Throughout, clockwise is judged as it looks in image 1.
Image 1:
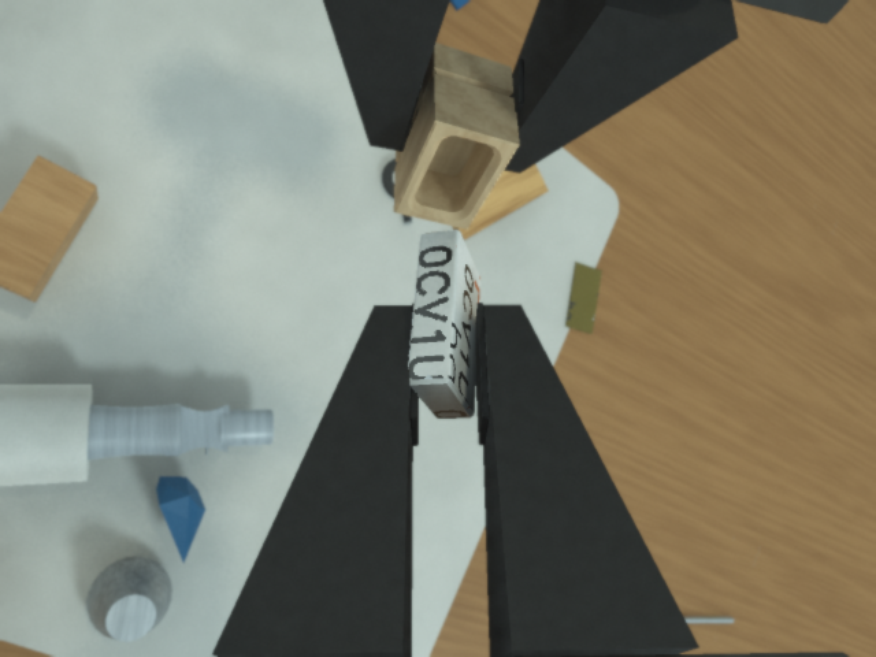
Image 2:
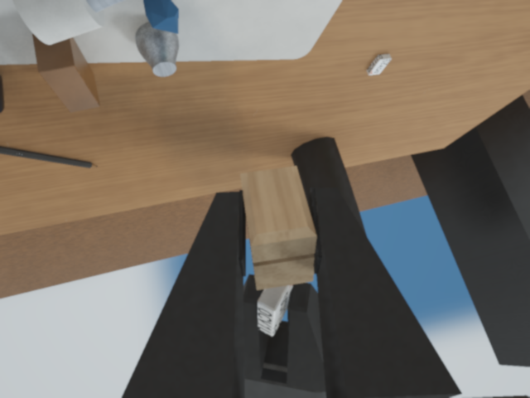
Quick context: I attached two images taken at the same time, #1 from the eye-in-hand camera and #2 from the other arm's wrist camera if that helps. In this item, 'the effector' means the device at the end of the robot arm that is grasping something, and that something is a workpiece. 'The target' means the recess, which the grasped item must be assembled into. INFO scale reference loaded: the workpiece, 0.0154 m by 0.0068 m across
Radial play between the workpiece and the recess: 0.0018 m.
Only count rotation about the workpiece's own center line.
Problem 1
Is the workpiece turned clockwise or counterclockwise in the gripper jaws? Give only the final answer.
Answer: Counterclockwise
